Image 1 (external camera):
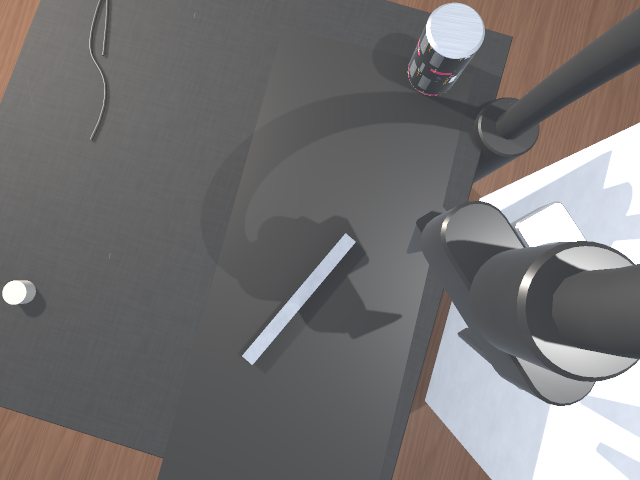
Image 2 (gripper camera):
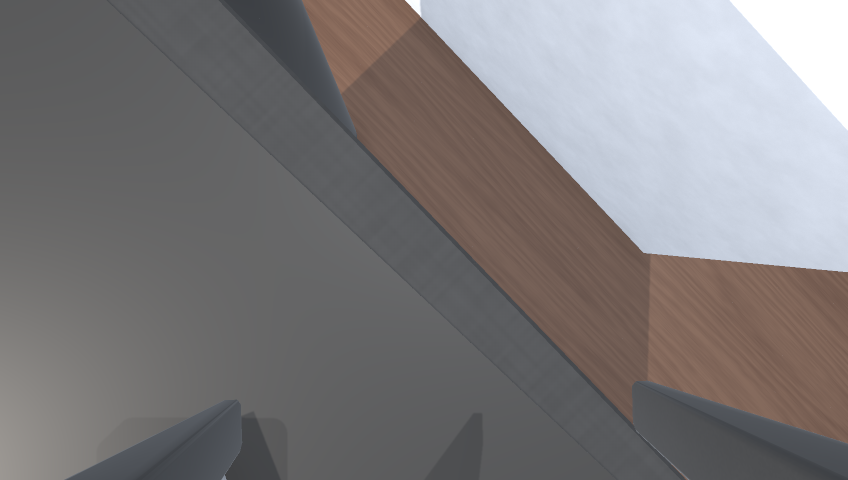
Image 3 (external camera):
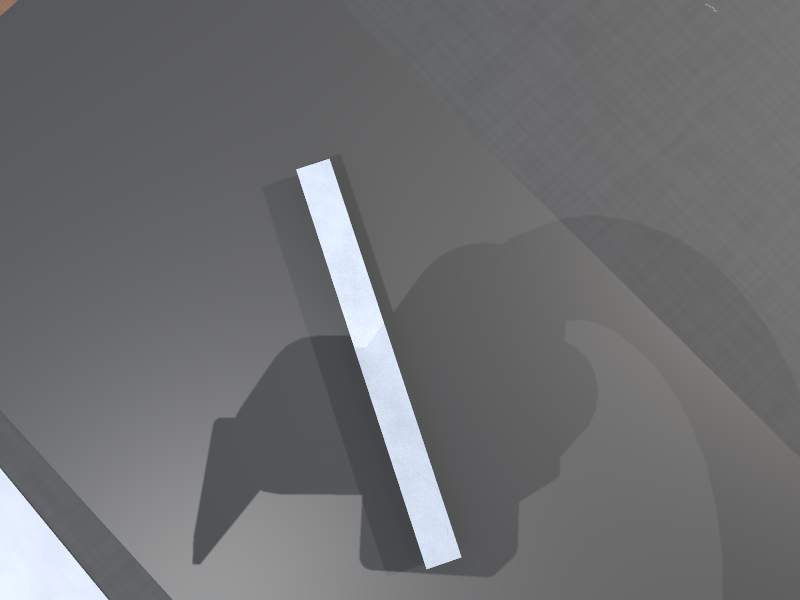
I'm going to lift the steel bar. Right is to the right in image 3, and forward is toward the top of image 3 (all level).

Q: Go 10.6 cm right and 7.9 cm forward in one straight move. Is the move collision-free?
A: Yes.
